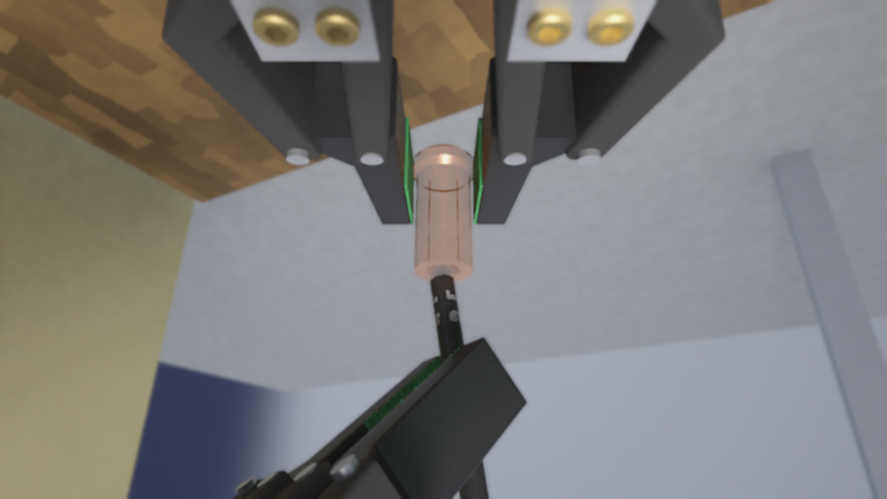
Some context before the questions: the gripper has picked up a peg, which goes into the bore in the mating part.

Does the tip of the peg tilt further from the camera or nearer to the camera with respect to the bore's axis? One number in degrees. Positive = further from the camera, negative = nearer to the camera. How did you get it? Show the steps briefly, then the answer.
If it were straight, the peg would be seen about 68° from end-on
It's seen about 65° from end-on
Its tail end leans 68 - 65 = 3° nearer to the camera, so its tip points further from the camera
Answer: 3

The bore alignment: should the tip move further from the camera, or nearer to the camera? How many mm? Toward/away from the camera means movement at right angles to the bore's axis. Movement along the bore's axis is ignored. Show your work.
Tip at (441, 279), bore at (443, 271)
Gap along the axis ≈ 0.5 mm
Pushed straight in, it lands at (441, 277)
Its miss has a component of 5.8 px further from the camera
Scale that way ≈ 1.41 px/mm
Offset = 5.8 / 1.41 = 4.1 mm
Answer: nearer, 4.1 mm
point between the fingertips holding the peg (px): (471, 381)
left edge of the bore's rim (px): (428, 271)
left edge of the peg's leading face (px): (429, 280)
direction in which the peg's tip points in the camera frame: [-0.14, -0.87, 0.47]
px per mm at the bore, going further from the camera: 1.4
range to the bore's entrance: 14.5 cm
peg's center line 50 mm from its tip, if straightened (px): (441, 477)
